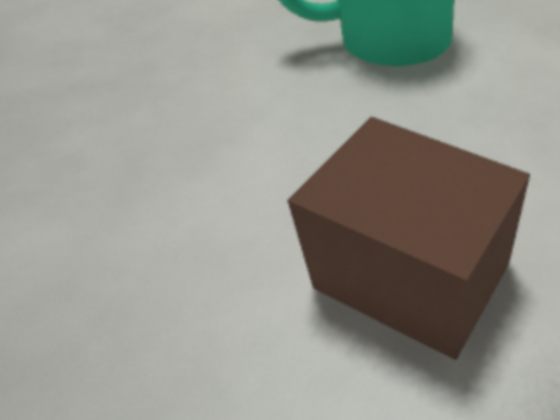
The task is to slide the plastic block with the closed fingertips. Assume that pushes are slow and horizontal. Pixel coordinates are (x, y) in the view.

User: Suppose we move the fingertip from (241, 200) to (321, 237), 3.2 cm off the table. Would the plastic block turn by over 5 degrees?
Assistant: Yes
